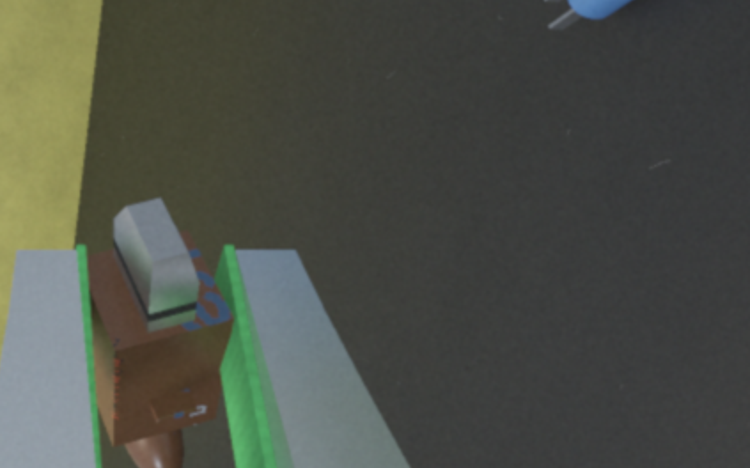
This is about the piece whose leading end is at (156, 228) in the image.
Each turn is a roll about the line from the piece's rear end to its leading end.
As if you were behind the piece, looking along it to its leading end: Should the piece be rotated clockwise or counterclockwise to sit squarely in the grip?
counterclockwise

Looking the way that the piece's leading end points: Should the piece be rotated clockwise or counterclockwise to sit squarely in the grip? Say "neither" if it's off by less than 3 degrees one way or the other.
counterclockwise
